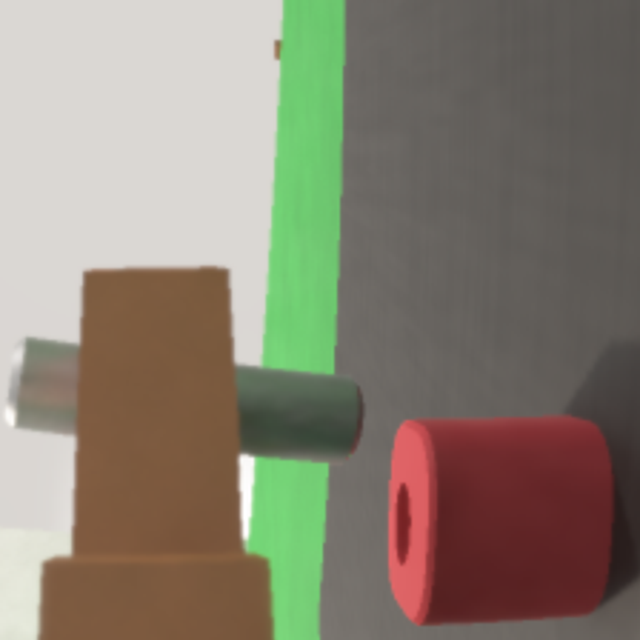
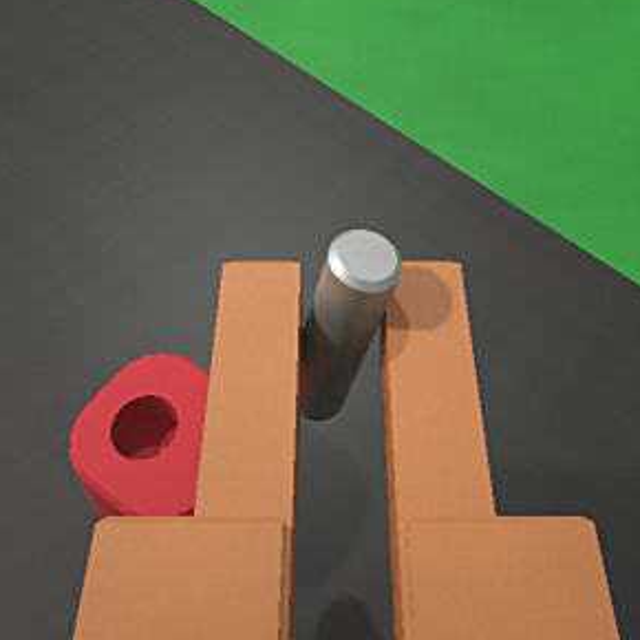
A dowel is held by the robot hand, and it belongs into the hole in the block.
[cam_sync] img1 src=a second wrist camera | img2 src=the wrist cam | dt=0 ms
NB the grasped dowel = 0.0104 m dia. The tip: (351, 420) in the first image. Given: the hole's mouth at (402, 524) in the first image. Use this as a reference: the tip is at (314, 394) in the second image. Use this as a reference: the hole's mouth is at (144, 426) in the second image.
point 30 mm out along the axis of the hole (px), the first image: (188, 522)
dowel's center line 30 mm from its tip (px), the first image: (94, 392)
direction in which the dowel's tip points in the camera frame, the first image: [0.98, 0.15, 0.09]
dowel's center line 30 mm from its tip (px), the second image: (352, 294)
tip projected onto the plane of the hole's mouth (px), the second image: (314, 425)
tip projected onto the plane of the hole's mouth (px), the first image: (446, 420)

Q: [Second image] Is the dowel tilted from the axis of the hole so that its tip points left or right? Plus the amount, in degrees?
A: left, 10.8 degrees

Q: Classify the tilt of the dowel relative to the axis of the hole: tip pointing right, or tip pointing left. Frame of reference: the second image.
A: left

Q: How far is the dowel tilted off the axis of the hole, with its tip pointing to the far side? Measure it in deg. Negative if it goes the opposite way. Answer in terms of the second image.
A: +3.7
